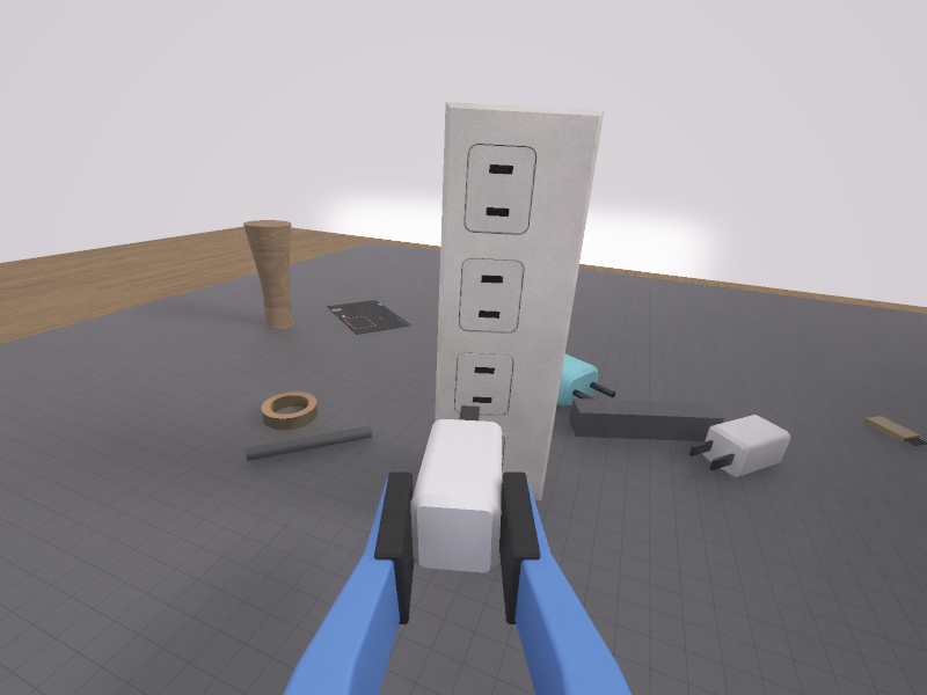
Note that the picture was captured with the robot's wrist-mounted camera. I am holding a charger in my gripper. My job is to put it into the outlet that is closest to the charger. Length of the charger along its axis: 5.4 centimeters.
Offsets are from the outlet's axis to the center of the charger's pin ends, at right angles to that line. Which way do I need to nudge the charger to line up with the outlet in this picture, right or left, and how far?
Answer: Right, 5.4 mm
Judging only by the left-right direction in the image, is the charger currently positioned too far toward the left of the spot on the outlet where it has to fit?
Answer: Yes
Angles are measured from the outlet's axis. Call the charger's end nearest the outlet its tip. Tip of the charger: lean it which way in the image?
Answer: Left
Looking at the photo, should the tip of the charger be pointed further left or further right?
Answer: It should be pointed further left.
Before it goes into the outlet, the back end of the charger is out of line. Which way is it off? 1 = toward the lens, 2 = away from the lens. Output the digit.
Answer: 1
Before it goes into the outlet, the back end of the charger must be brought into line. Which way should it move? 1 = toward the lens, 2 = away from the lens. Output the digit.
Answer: 2
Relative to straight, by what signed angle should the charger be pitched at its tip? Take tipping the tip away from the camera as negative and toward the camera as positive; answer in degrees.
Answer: +2.0°
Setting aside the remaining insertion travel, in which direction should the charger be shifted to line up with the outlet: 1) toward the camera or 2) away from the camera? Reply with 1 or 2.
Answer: 1
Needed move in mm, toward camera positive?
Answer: 5.4 mm
